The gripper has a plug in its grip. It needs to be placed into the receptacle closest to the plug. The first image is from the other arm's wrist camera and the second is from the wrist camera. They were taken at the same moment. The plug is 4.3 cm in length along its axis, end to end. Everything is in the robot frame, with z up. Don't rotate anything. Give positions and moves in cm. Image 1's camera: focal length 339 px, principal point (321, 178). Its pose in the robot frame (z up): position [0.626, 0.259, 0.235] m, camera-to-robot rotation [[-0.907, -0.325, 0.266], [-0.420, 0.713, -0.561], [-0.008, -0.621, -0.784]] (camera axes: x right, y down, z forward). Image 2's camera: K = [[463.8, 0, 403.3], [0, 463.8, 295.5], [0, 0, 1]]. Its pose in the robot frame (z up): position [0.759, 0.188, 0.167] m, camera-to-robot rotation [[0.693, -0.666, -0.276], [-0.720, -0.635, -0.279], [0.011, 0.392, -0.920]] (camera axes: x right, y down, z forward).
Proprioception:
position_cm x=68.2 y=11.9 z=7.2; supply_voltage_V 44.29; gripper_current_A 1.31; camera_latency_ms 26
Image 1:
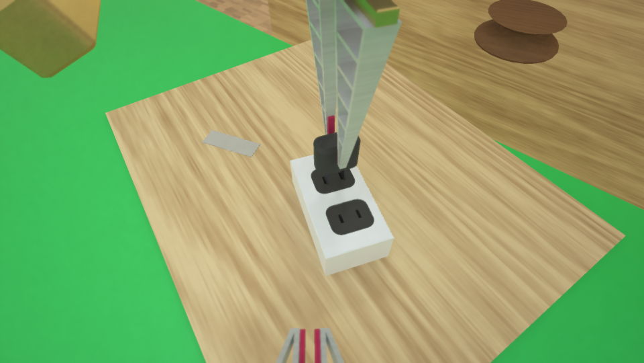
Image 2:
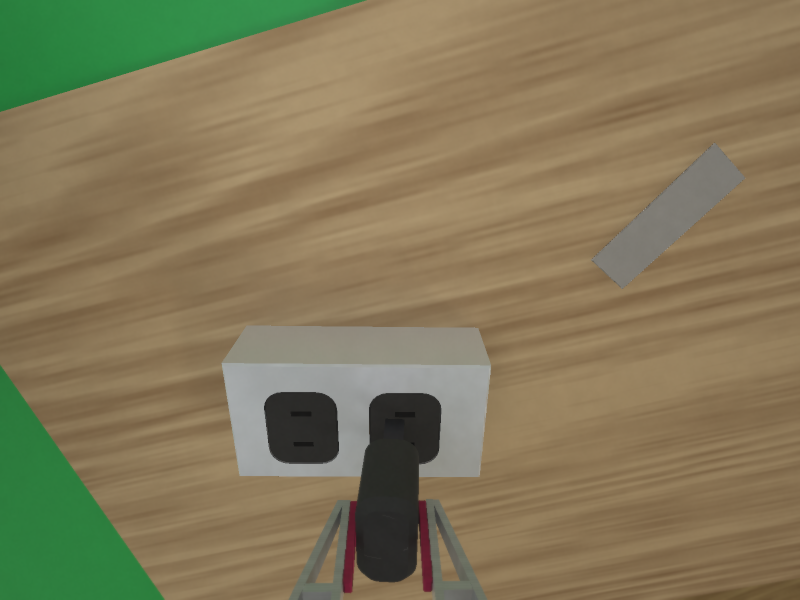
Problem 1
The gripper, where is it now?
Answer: x=68.2 y=11.9 z=7.2
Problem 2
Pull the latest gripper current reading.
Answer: 1.31 A
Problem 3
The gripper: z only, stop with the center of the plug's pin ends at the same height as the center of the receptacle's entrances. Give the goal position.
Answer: x=68.2 y=11.9 z=7.0
